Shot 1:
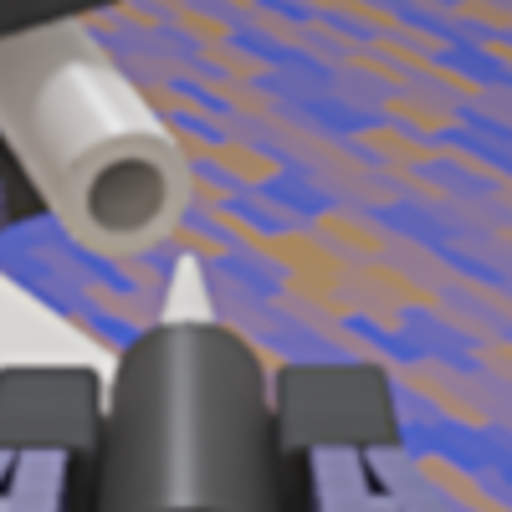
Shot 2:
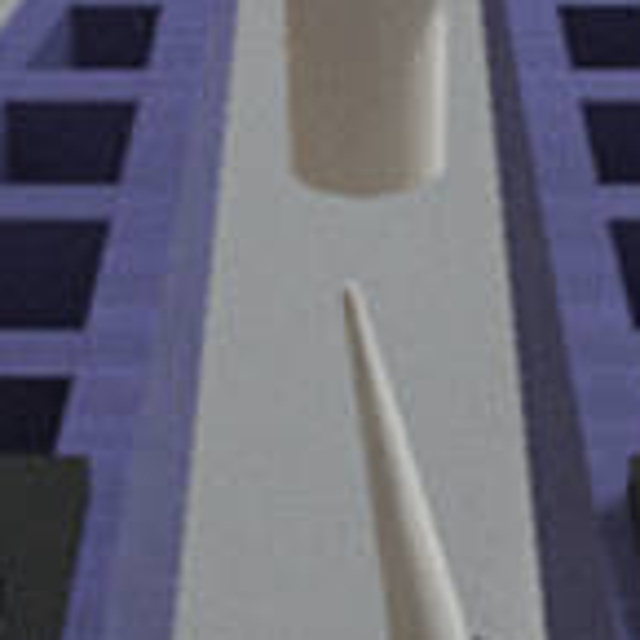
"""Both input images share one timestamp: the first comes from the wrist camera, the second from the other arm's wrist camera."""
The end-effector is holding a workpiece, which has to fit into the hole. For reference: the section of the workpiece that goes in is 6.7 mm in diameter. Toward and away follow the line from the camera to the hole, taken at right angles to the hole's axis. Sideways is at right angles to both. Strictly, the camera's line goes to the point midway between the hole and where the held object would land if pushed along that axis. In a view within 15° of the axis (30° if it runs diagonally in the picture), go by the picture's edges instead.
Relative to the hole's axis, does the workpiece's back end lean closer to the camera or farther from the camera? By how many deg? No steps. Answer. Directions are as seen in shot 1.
18.5 deg closer
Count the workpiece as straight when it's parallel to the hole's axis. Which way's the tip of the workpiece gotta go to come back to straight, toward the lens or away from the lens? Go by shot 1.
Toward
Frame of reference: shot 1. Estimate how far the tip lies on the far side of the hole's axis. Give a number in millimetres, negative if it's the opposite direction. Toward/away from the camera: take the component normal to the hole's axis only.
+2.4
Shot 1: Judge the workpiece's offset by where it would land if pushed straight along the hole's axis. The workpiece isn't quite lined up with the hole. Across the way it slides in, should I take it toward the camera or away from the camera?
toward
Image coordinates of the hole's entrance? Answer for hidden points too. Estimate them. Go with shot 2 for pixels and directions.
x=366, y=167
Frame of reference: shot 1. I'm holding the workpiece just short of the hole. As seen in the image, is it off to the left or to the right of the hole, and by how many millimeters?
To the right, 0.9 mm
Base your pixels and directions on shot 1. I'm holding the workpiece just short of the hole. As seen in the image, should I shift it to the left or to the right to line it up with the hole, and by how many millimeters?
To the left, 0.9 mm
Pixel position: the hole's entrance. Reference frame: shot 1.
x=126, y=195
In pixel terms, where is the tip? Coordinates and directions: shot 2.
x=348, y=286
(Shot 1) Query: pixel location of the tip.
x=187, y=263
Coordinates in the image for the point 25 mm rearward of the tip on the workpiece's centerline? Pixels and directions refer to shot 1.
x=188, y=360
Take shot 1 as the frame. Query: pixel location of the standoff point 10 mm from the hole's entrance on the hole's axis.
x=160, y=243
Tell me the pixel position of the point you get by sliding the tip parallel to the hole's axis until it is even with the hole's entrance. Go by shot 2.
x=345, y=158
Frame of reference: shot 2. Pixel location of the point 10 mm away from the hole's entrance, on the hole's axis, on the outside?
x=368, y=279
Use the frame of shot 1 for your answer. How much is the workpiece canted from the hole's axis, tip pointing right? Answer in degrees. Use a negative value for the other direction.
+10.3
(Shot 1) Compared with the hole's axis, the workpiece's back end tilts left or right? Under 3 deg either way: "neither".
left
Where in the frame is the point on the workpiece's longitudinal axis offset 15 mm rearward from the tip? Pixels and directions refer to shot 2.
x=388, y=464
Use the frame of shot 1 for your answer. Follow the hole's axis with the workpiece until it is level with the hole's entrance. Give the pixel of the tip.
x=147, y=208
